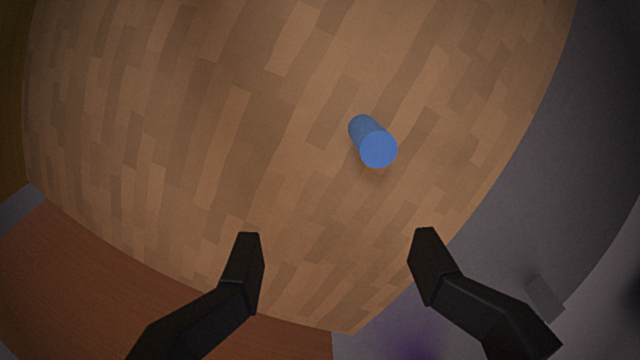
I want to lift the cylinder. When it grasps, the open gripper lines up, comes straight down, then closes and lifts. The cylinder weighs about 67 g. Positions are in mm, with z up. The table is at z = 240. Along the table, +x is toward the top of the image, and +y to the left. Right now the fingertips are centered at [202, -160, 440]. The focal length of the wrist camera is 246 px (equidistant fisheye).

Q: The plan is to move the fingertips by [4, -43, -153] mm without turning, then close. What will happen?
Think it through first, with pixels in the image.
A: Open fingertips: [334, 138] and [397, 139]
Their height above the table: 48 mm
Way in: clear.
The fingers overlap it by 30 mm from their tips.
Width at the pads: 34 mm
Once gripped, the pads press on it head-on.
Weight: about 67 g
Center of mass: [369, 137], 2 mm horizontally from the middle of where it's gripped
The pads can hold that.
Answer: It's held firmly, and lifts cleanly.

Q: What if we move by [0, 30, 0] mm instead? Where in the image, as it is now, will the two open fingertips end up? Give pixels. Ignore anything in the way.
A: [198, 247] and [342, 250]

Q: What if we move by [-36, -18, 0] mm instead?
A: [307, 301] and [425, 291]

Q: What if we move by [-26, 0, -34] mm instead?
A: [277, 245] and [384, 242]

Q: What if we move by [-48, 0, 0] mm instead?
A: [275, 313] and [390, 308]
